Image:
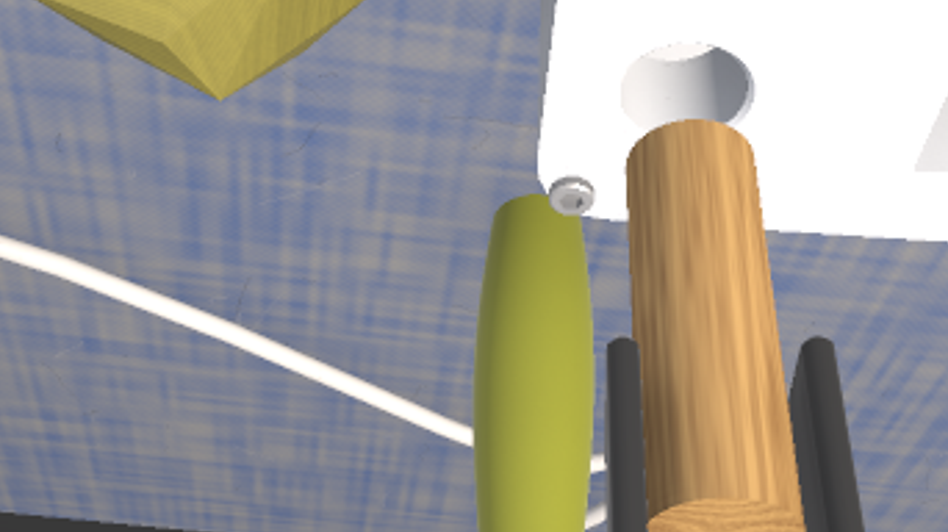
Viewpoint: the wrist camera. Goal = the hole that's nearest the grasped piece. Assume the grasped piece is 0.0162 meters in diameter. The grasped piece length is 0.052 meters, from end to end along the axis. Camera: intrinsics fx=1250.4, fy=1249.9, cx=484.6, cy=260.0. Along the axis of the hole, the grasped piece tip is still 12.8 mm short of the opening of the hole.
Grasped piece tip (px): [689, 165]
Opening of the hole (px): [683, 96]
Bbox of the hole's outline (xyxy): [619, 47, 748, 142]
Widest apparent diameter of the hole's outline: 129 px
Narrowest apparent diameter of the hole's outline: 93 px
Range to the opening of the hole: 17.0 cm
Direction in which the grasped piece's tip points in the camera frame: [0.04, -0.77, 0.64]
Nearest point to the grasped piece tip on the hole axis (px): [689, 166]
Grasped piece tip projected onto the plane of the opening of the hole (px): [683, 95]

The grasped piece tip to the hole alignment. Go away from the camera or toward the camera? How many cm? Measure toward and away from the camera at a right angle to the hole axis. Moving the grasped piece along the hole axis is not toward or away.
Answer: 0.02 cm away
